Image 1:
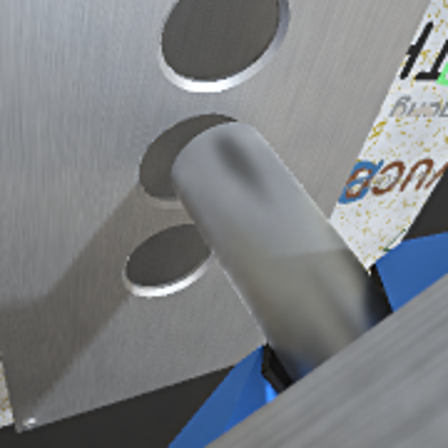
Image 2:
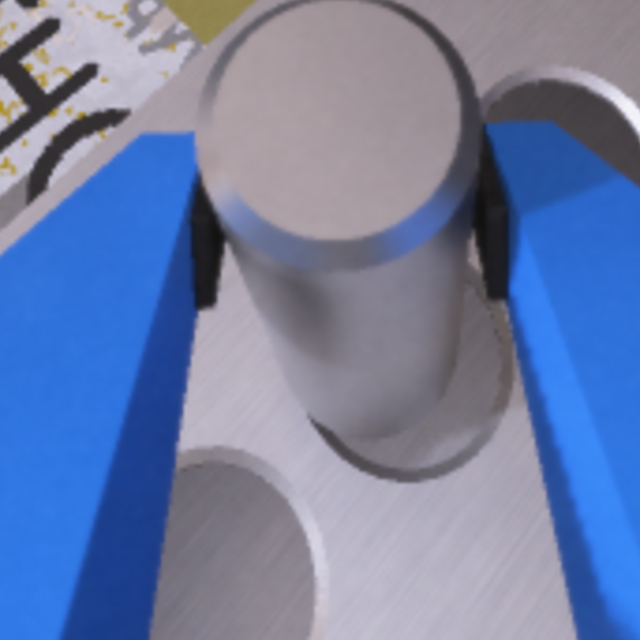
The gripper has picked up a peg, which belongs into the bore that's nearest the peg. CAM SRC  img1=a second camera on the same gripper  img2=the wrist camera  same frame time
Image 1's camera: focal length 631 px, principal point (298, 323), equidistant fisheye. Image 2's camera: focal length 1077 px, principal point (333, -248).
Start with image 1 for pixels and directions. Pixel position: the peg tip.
(214, 159)
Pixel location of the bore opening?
(193, 163)
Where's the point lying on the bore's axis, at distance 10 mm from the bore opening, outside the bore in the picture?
(208, 188)
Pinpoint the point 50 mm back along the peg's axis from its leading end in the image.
(313, 300)
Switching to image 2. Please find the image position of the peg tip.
(368, 336)
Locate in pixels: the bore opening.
(403, 350)
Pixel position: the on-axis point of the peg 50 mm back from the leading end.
(352, 223)
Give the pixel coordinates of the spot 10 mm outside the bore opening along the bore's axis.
(405, 333)
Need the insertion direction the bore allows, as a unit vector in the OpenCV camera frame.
[0.03, 0.66, 0.75]
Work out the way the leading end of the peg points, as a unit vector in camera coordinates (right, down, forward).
[0.06, 0.66, 0.75]
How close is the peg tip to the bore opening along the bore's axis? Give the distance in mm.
2.3 mm
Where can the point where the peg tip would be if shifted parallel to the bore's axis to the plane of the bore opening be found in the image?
(368, 340)
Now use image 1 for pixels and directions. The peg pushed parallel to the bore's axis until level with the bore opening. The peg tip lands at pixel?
(211, 154)
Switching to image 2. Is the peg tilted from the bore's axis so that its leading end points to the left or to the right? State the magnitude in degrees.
Right, 1.8°
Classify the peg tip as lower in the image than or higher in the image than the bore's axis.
Higher
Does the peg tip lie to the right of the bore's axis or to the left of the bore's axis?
Left
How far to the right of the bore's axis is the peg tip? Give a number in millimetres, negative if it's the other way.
-5.3
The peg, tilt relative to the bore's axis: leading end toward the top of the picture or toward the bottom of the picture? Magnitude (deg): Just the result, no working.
0.0°
